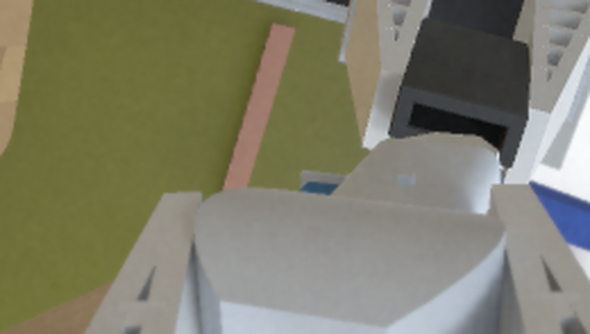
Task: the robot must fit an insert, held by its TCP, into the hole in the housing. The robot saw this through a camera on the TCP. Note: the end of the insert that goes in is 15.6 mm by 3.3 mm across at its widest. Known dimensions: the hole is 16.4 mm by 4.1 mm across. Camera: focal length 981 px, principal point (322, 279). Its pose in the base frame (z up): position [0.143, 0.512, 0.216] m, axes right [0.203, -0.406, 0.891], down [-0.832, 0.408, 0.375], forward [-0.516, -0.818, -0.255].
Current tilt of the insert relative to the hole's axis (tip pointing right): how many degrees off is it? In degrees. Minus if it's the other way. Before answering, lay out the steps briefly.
Tip at (457, 138)
50 mm back along its center line: (352, 284)
If it were straight, that would be at (429, 309)
The difference has a component of 80.0 px left
At about 9.34 px/mm, that's 80.0 / 9.34 = 8.6 mm
Its rear end leans asin(8.6 / 50) = 10° that way, so its tip points right
=> 10
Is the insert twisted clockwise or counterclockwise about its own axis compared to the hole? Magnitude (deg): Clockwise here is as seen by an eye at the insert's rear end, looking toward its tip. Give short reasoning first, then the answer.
Across its tip, its midline runs from (436, 136) to (479, 140)
Matched to the hole, that would run from (436, 131) to (478, 145)
So it's rolled about 14° counterclockwise
=> counterclockwise, 14°
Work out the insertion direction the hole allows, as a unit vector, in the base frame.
[0.00, -0.97, -0.24]
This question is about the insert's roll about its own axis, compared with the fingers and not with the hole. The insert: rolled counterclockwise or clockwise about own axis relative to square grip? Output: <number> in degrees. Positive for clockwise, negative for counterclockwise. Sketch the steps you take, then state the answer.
Across its tip, its midline runs from (436, 136) to (479, 140)
Square in the fingers, that would run from (435, 136) to (479, 140)
So it's rolled about 1° clockwise
=> 1
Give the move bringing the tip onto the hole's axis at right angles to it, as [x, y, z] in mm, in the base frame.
[-6.1, -0.1, 0.3]
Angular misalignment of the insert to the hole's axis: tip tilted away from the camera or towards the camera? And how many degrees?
away, 1°
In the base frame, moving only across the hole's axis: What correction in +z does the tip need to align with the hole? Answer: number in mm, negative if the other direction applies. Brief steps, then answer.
Move right ≈ -0.4 mm, along [0.12, -0.24, 0.96]
Move away from the camera ≈ 6.1 mm, along [-0.99, -0.03, 0.12]
z: -0.4 × 0.96 + 6.1 × 0.12 = 0.3 mm
=> 0.3
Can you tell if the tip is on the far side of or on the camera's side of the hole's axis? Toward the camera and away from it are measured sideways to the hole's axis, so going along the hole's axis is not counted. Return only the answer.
camera's side
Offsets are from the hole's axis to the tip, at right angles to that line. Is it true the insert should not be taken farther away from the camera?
No
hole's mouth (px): (457, 126)
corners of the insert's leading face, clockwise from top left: (436, 132), (479, 136), (478, 145), (435, 140)
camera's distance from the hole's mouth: 17.2 cm
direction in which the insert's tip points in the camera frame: [0.34, -0.43, 0.83]
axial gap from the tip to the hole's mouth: 20.8 mm
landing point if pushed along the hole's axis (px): (464, 93)
